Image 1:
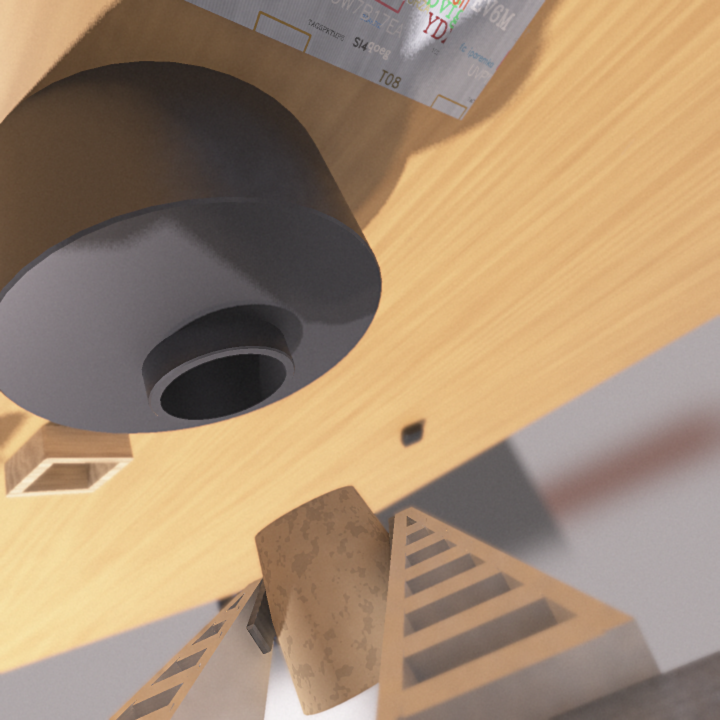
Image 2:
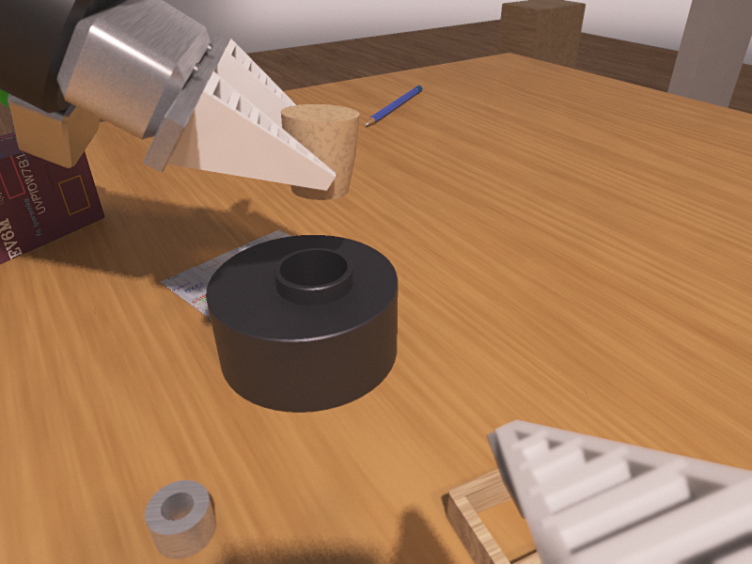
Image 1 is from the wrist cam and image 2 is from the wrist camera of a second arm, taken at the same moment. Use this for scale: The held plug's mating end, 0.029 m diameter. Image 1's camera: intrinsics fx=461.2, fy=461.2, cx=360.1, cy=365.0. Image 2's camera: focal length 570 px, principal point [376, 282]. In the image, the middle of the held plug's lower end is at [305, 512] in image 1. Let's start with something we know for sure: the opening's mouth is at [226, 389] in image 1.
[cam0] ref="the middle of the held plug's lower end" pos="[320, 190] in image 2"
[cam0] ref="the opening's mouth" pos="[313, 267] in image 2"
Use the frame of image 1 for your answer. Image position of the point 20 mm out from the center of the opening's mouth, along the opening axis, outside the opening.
[249, 466]
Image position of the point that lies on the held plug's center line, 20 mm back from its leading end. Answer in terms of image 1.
[347, 603]
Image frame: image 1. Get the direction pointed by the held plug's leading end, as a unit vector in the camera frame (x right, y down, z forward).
[-0.47, -0.81, 0.36]
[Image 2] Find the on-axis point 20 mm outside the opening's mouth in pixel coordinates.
[310, 226]
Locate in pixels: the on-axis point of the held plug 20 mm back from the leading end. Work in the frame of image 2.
[320, 142]
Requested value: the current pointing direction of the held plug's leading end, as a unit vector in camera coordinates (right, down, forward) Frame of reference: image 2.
[-0.05, 0.88, 0.48]
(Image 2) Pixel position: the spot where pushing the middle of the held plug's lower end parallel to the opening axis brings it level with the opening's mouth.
[324, 258]
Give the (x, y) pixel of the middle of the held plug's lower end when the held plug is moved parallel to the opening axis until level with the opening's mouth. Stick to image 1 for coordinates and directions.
[261, 382]
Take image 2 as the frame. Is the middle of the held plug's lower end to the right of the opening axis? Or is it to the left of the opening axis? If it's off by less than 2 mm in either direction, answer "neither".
Right
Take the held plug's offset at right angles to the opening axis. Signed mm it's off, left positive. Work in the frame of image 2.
-5 mm
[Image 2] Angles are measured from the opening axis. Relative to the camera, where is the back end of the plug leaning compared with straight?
Away from the camera
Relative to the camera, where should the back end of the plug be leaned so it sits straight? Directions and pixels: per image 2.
Toward the camera
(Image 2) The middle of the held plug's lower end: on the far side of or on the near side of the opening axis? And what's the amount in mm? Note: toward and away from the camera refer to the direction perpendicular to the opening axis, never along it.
7 mm to the far side
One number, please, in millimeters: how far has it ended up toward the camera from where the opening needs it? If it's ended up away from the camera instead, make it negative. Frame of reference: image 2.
-7 mm
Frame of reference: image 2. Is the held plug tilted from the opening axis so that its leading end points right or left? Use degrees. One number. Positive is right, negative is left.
-4
